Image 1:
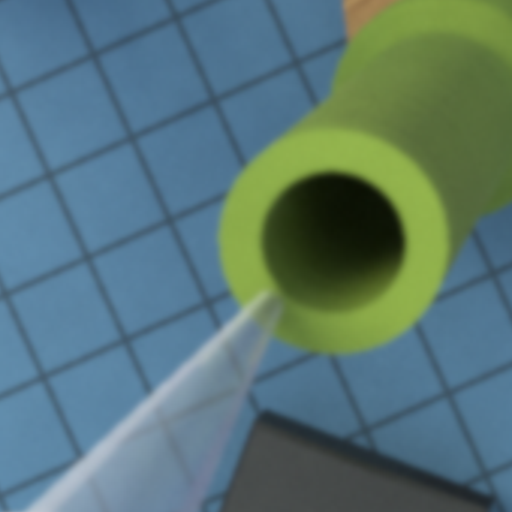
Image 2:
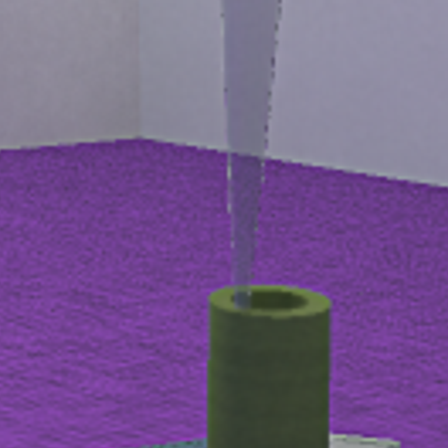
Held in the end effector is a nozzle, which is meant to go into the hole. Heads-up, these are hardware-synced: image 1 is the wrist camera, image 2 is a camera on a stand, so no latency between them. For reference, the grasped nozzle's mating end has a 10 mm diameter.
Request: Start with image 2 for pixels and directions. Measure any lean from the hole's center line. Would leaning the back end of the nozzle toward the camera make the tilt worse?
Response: Yes

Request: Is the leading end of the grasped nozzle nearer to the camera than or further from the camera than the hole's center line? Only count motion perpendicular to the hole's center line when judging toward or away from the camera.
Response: nearer
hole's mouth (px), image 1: [333, 242]
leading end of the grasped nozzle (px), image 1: [269, 303]
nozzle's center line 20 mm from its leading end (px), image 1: [204, 397]
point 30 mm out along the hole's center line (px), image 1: [240, 353]
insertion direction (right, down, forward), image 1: [0.00, -0.11, 0.99]
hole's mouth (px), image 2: [269, 300]
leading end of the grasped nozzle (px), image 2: [241, 307]
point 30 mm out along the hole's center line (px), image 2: [273, 89]
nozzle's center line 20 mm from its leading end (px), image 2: [245, 167]
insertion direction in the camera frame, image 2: [-0.01, 1.00, 0.05]
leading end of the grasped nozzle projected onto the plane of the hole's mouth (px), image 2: [241, 309]
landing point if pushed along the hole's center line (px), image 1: [270, 303]
